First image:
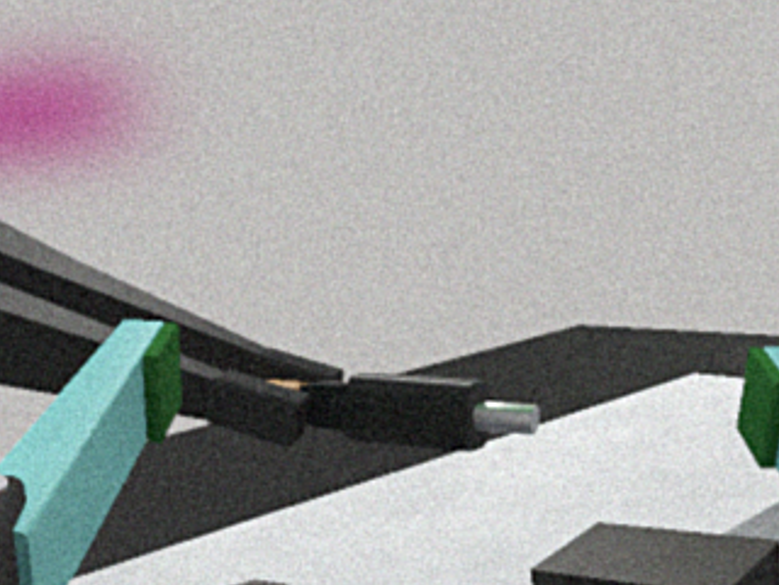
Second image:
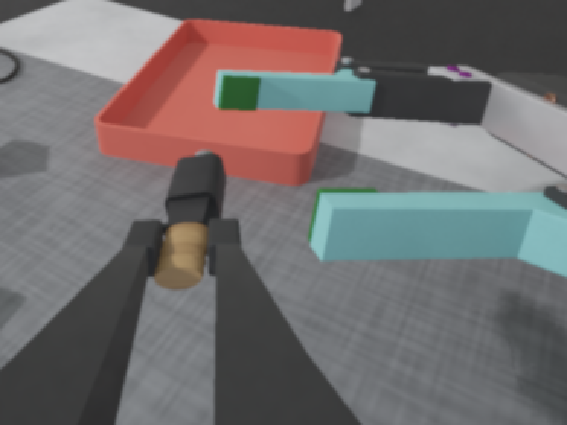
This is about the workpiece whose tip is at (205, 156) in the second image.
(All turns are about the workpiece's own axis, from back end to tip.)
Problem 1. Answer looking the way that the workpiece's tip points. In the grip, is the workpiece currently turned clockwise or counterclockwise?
Counterclockwise

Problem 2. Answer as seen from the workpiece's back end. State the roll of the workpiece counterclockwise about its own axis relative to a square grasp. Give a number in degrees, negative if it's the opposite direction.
11

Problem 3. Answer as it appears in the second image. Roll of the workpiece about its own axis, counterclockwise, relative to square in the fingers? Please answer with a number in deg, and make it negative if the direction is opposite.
11
